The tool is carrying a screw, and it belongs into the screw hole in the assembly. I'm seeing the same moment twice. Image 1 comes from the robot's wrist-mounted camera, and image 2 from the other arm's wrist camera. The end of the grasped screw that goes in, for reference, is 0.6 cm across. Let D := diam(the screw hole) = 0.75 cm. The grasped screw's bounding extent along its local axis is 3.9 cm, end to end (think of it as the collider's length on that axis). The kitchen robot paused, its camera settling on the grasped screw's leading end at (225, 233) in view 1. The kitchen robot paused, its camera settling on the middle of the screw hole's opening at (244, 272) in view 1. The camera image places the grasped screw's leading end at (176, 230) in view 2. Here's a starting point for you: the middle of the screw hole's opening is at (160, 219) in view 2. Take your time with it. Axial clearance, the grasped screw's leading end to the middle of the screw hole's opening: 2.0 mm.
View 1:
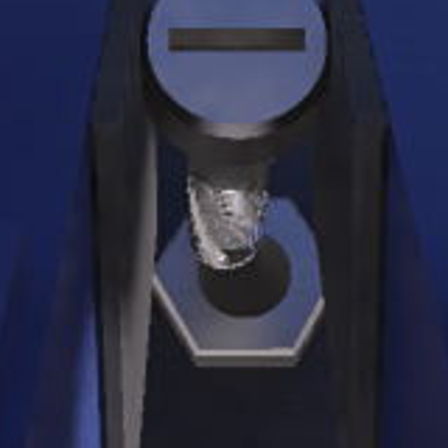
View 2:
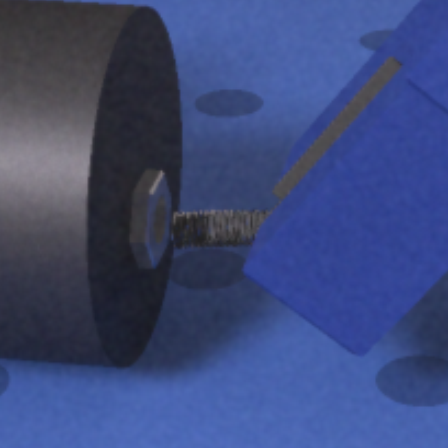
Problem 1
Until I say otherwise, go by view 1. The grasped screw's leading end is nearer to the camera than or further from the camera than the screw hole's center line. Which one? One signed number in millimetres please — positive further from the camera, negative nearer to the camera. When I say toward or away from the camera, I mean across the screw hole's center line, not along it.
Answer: +2.5
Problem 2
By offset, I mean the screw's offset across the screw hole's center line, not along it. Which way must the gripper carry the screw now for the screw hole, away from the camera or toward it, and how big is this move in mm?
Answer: Toward the camera, 2.5 mm.
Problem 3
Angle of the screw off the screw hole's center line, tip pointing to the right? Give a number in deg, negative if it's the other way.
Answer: -1
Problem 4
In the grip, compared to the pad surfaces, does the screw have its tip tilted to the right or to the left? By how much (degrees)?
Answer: left, 1 degree
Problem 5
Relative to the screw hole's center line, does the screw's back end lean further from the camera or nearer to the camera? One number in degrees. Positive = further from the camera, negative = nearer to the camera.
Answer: -7
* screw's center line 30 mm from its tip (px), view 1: (233, 96)
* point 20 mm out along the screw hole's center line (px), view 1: (246, 161)
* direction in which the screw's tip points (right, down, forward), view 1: [0.01, 0.46, 0.89]
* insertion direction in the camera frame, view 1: [0.03, 0.57, 0.82]
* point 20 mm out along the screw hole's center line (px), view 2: (288, 229)
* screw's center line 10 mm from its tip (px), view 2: (238, 228)
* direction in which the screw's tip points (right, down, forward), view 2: [-0.99, 0.03, 0.16]
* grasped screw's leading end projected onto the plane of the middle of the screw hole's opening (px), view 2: (163, 229)
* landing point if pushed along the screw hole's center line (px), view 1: (225, 243)
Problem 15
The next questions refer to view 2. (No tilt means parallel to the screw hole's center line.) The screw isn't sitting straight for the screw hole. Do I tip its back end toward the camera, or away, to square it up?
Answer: Away
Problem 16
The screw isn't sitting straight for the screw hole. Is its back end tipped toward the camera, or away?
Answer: Toward
